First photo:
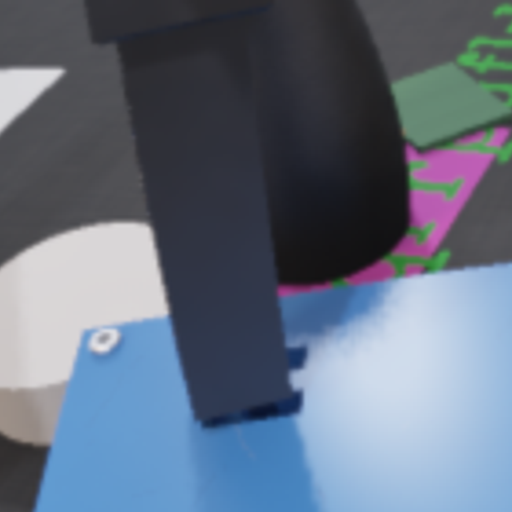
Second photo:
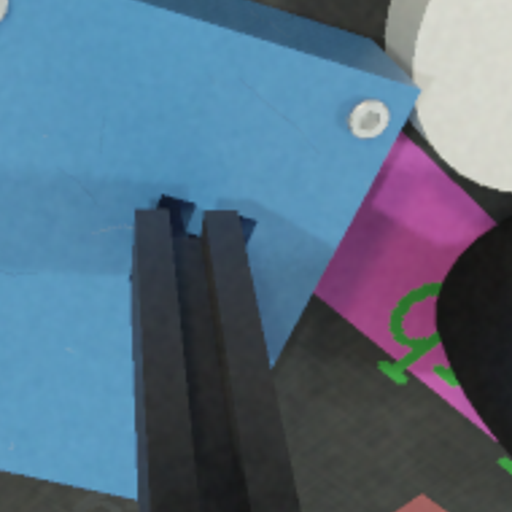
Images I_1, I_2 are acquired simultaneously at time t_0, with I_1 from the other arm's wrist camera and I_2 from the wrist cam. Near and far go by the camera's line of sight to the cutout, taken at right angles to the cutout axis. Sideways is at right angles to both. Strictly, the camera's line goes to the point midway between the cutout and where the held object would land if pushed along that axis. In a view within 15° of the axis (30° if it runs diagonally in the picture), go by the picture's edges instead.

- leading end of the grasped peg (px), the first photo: (234,379)
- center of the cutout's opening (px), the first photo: (254,386)
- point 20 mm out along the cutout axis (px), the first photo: (220,281)
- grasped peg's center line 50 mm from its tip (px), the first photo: (183,71)
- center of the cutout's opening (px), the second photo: (191,251)
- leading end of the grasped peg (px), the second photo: (181,250)
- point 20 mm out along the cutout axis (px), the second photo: (208,322)
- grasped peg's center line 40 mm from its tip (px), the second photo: (204,452)
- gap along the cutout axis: 4.3 mm
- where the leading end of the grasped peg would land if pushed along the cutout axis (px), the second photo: (178,237)
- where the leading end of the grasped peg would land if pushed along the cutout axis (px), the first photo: (241,400)
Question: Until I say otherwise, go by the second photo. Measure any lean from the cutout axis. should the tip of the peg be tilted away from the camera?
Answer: yes
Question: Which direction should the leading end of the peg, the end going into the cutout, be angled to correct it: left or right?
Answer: left
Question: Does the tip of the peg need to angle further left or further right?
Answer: Further left
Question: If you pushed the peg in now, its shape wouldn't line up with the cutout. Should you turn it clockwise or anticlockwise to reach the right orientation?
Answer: Turn it clockwise.
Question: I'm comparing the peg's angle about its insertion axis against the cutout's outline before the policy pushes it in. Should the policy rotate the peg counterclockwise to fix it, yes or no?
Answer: No.
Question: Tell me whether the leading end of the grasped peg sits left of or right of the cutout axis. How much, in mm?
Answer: left, 1.4 mm
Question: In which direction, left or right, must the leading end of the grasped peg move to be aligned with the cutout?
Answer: right
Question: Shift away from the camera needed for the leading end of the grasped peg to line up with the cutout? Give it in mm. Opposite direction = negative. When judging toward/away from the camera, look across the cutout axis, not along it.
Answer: 3.0
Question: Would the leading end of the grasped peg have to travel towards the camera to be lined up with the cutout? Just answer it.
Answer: no
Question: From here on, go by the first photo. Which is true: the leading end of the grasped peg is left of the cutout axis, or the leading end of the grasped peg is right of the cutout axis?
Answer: left
